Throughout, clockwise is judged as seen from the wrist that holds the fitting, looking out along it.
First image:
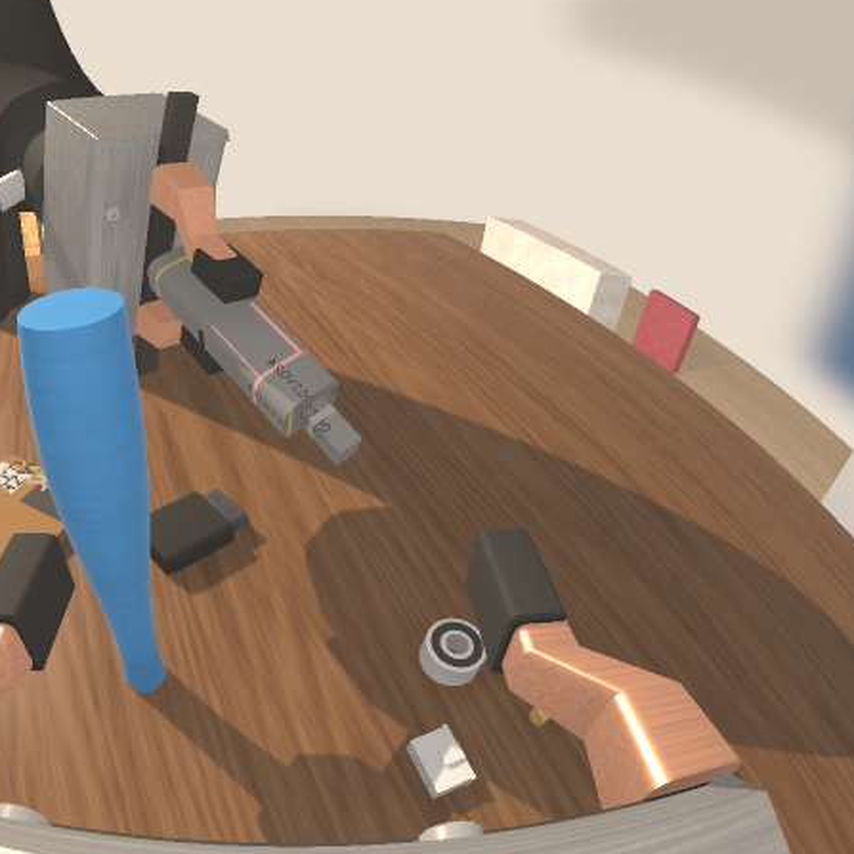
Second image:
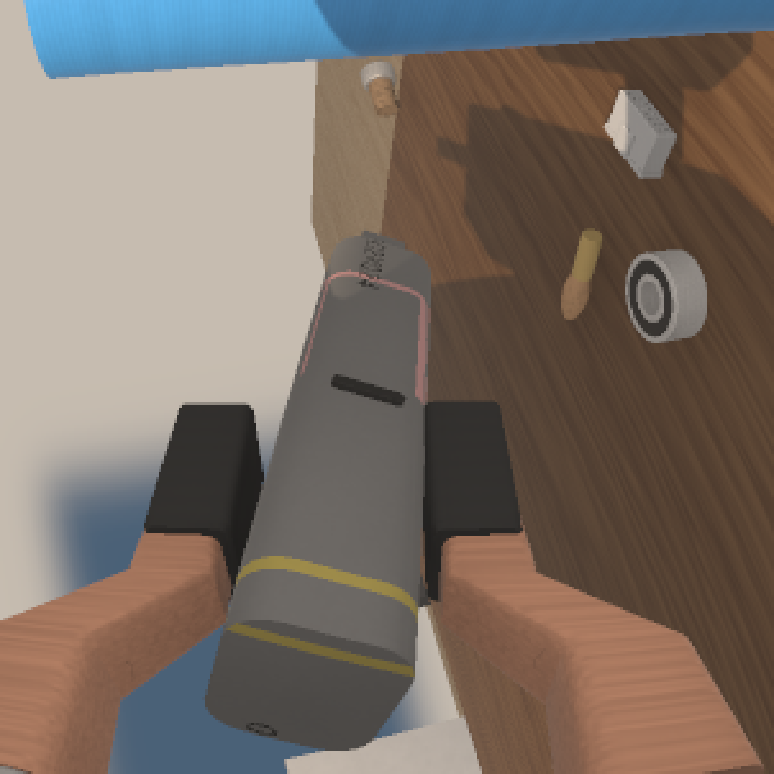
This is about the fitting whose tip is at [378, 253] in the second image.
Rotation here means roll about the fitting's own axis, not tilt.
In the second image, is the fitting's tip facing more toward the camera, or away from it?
away

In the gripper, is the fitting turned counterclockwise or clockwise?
clockwise

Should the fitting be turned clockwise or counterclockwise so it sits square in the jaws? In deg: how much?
counterclockwise, 18 degrees
